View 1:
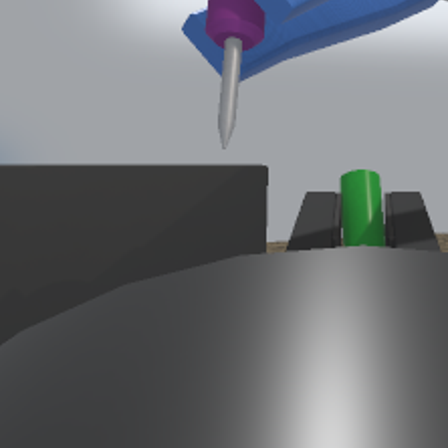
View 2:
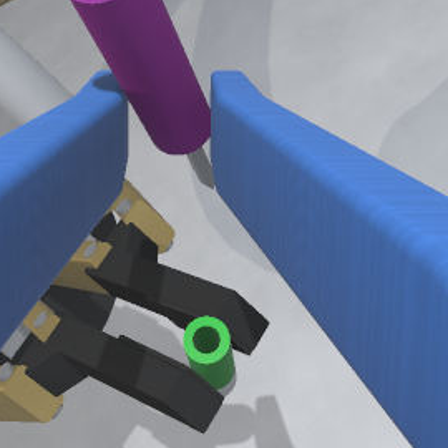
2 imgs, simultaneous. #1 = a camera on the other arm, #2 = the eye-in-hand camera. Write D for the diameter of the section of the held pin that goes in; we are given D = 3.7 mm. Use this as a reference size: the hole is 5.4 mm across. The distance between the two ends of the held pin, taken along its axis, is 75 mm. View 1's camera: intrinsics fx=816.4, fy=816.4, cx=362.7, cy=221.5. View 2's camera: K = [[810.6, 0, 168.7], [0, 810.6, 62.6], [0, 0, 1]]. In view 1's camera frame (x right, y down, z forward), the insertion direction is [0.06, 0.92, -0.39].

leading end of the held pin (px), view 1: [224, 149]
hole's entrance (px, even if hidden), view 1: [359, 178]
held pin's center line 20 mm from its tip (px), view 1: [232, 62]
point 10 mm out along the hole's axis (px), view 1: [357, 139]
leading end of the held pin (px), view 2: [212, 188]
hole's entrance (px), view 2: [206, 339]
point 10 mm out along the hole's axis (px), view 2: [202, 322]
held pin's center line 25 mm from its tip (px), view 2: [184, 131]
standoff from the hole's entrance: 0.5 mm
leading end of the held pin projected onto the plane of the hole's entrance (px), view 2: [213, 189]
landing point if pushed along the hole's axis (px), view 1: [224, 151]

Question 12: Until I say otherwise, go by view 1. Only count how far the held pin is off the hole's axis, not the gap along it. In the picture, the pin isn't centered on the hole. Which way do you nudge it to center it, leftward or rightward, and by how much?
Rightward, 29.0 mm

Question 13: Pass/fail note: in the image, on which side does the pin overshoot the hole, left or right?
Left

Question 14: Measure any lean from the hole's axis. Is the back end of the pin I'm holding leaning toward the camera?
Yes.

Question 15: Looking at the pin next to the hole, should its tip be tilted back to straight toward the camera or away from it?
Its tip should be tilted back toward the camera.

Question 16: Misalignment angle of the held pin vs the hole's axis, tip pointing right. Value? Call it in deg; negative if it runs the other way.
-5

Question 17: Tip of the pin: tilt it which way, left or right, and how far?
5° to the right

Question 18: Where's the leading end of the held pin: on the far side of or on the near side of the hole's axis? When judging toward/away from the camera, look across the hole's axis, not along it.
near side

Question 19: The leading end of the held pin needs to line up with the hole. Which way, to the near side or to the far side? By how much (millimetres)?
14.8 mm to the far side
